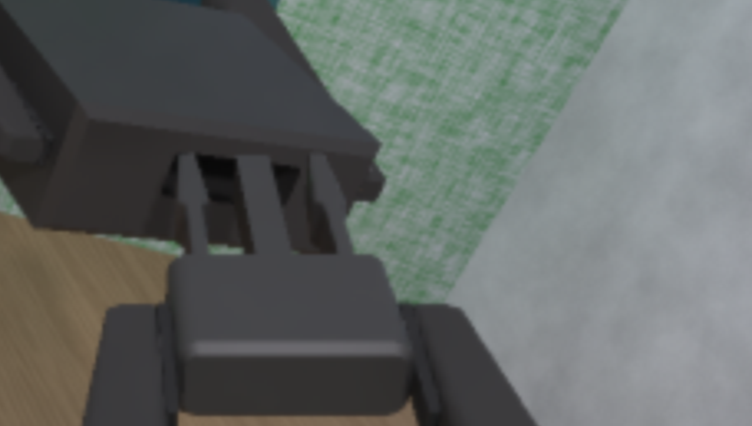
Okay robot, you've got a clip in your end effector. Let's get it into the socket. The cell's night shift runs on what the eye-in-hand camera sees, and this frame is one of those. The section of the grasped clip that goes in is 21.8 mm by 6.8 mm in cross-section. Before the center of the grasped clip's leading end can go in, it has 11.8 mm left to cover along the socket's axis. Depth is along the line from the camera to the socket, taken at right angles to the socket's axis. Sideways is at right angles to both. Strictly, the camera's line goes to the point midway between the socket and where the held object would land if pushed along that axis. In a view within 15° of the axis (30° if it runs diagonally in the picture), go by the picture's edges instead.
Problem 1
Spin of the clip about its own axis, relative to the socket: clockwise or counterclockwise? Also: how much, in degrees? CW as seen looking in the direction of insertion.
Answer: Counterclockwise, 19 deg
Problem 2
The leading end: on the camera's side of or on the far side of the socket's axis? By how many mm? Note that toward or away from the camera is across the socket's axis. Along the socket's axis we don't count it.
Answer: Camera's side, 9 mm
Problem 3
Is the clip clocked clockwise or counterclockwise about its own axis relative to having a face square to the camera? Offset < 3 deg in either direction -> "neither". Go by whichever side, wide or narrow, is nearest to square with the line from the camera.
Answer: Clockwise
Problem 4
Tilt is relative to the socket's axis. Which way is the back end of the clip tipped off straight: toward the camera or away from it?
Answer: The back end is tipped toward the camera.
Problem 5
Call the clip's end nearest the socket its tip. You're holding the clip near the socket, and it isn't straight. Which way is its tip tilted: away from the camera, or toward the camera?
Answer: away
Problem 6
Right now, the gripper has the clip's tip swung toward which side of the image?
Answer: Right
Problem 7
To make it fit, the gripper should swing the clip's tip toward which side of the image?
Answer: Left
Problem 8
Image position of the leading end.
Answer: [250, 176]
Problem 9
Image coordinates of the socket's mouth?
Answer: [232, 181]
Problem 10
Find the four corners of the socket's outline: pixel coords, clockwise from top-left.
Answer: [176, 151], [303, 167], [284, 209], [158, 195]
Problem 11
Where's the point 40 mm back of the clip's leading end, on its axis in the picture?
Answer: [285, 342]
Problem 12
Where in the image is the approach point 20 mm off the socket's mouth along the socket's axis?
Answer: [297, 255]
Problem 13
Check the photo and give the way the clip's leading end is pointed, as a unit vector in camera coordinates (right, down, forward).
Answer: [0.00, -0.55, 0.83]
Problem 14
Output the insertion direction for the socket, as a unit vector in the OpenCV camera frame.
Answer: [-0.36, -0.57, 0.73]
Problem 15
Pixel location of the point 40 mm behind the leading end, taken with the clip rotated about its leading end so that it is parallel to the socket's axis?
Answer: [407, 350]
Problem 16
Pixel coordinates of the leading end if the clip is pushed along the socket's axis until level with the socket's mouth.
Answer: [212, 134]
